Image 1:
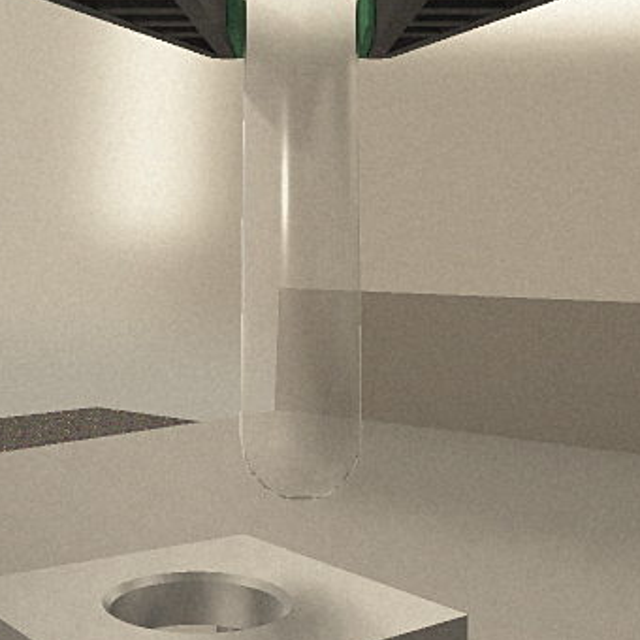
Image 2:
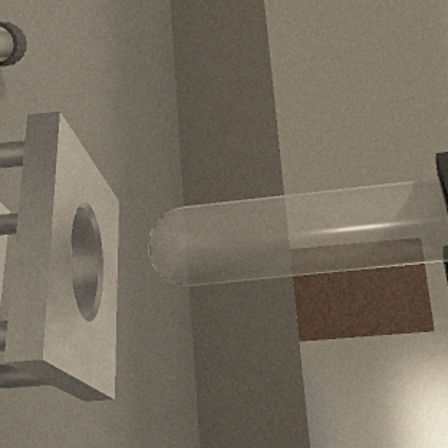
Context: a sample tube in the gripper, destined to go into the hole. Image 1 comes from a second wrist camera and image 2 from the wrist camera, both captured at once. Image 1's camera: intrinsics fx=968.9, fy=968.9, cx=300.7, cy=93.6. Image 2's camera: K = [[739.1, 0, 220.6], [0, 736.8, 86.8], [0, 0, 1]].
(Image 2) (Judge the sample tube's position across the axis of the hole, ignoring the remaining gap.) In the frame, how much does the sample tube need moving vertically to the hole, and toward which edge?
1 mm, toward the bottom edge
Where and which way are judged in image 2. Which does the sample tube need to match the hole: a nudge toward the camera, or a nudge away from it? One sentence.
It needs a nudge toward the camera.
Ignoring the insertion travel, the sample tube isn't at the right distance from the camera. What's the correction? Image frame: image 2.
Bring it closer to the camera.
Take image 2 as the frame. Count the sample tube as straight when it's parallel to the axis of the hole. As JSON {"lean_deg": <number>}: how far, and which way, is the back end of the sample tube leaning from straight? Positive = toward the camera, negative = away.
{"lean_deg": 2}
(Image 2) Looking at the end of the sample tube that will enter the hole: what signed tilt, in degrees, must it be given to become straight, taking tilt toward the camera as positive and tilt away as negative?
2°
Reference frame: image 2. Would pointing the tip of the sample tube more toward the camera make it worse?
No
